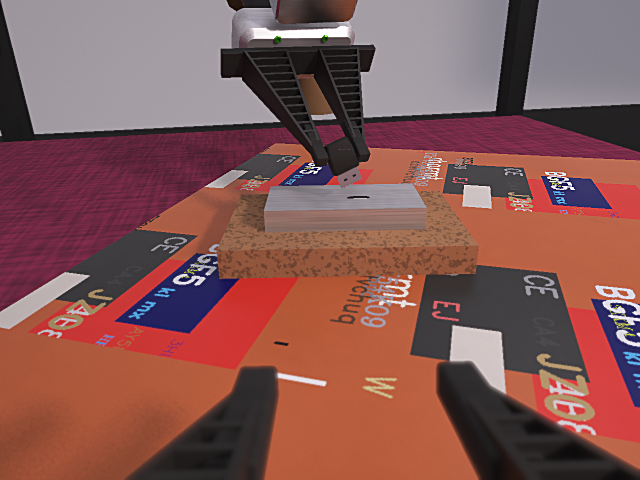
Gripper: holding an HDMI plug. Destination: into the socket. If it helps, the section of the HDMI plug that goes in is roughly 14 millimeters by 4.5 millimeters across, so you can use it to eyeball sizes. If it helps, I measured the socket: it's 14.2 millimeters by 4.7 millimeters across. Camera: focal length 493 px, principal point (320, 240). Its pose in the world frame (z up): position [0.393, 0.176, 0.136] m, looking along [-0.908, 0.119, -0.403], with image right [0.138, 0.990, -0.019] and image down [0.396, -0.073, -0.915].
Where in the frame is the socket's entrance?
(358, 197)
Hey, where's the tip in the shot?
(351, 183)
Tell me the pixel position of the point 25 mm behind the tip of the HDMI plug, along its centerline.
(337, 146)
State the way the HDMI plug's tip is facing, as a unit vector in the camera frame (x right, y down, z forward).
[0.36, 0.85, 0.38]
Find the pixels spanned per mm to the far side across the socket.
0.5
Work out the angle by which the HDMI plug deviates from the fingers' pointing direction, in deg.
54°
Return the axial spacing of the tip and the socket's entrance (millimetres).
11.5 mm
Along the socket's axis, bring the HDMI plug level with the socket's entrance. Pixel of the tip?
(350, 200)
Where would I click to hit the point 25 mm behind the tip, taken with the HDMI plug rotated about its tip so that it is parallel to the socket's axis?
(351, 143)
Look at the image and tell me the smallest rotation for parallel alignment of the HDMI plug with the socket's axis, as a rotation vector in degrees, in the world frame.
[-20, 3, 0]
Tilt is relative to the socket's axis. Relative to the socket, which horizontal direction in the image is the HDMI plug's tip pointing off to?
Right
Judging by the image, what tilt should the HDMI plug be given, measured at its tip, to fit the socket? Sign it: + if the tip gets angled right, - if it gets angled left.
-20°
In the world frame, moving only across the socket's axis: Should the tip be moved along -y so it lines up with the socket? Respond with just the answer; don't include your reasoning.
No
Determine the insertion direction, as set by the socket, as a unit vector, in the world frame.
[0.00, 0.00, -1.00]
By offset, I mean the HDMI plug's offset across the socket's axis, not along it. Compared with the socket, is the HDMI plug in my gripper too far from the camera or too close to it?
It's too close to the camera.
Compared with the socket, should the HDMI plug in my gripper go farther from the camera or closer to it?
It should go farther from the camera.
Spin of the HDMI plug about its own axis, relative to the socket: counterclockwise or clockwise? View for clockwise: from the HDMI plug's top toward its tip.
Counterclockwise
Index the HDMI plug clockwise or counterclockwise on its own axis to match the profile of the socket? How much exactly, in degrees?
Clockwise, 19°
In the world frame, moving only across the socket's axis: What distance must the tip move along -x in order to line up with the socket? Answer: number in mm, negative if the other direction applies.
+5.3
